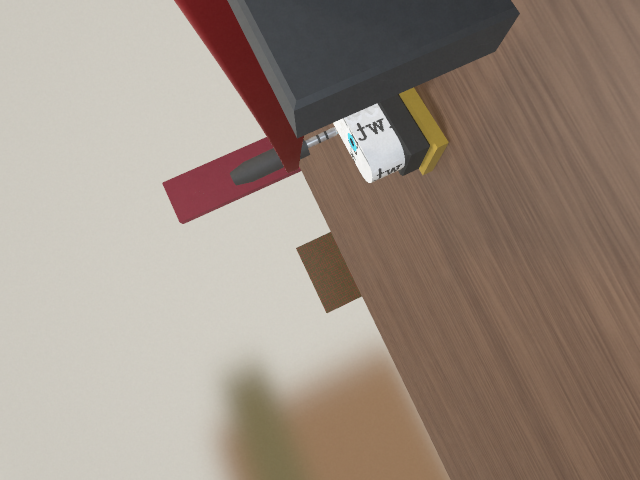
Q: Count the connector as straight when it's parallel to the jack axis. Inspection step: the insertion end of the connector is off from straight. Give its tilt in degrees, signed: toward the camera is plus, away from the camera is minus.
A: 5°

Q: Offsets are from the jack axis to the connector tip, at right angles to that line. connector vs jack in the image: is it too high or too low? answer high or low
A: high

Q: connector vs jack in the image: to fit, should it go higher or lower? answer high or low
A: low
